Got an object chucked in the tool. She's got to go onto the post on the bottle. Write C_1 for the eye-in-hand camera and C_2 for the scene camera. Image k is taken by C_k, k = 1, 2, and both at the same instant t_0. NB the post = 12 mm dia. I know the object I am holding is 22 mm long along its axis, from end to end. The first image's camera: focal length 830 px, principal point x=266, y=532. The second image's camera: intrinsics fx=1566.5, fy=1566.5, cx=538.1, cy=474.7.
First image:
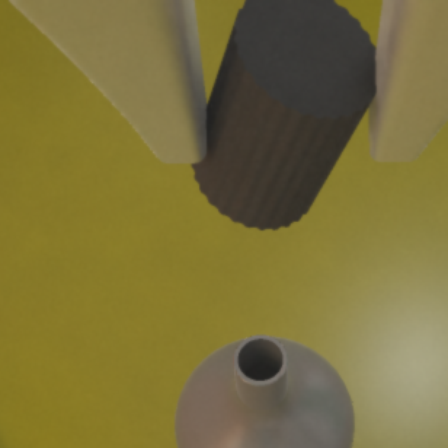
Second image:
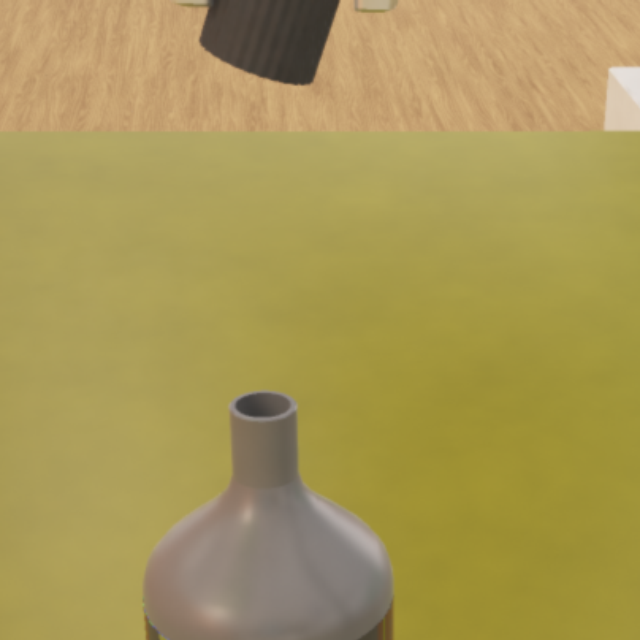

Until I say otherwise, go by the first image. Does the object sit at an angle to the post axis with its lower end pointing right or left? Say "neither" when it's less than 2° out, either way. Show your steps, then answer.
Lower end at x=254, y=172
20 mm back along its center line: x=303, y=65
If it were straight, that would be at x=249, y=62
The difference has a component of 54.1 px right
At about 8.3 px/mm, that's 54.1 / 8.3 = 6.5 mm
Its back end leans asin(6.5 / 20) = 19° that way, so its lower end points left
Final answer: Left

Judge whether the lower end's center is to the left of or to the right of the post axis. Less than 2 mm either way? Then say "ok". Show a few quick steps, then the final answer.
Lower end at x=254, y=172, post at x=260, y=359
Gap along the axis ≈ 61.0 mm
Pushed straight on, it lands at x=264, y=360
Its miss has a component of 4.3 px right
Scale that way ≈ 4.66 px/mm
Offset = 4.3 / 4.66 = 0.9 mm
Final answer: ok

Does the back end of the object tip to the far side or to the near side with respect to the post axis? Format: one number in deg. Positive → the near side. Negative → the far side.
0
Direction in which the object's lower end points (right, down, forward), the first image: [-0.31, 0.25, 0.92]
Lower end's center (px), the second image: x=256, y=60
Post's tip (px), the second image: x=263, y=405
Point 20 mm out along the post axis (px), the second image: x=259, y=300
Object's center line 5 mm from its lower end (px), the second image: x=266, y=30
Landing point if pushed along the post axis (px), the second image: x=268, y=405

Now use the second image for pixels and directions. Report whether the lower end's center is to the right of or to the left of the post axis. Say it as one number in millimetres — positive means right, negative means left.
0.9
